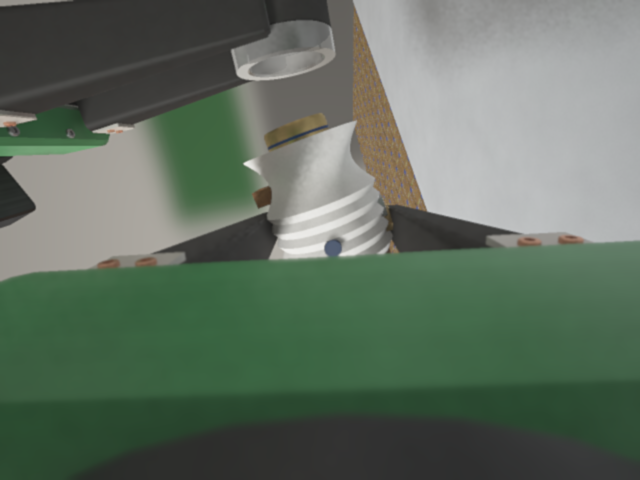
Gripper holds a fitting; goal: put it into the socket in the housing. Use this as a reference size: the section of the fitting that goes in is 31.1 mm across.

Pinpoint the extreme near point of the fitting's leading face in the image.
x=292, y=121
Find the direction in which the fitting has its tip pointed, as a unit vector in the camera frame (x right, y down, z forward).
[-0.34, -0.90, -0.26]
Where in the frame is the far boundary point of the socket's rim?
x=288, y=74
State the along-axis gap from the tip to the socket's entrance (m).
0.0272 m
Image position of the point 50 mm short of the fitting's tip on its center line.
x=328, y=220
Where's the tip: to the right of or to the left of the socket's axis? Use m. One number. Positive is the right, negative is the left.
-0.0025
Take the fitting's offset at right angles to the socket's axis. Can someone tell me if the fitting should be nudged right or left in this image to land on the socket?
It should be nudged right.
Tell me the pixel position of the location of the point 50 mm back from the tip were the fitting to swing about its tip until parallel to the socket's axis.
x=314, y=224
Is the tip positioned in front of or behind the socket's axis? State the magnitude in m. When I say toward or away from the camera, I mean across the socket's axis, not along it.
In front, 0.0078 m
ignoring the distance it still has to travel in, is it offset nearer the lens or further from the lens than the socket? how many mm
nearer the lens, 7.8 mm
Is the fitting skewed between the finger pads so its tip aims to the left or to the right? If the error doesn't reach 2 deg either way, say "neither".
Left
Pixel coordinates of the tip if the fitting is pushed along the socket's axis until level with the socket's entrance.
x=280, y=62
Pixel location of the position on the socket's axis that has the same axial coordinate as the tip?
x=298, y=124
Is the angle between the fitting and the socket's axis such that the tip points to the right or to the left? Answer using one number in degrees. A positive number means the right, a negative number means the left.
-8.8
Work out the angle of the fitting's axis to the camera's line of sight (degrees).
85.1 deg
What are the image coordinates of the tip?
x=293, y=124
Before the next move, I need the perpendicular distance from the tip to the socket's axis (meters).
0.0082 m
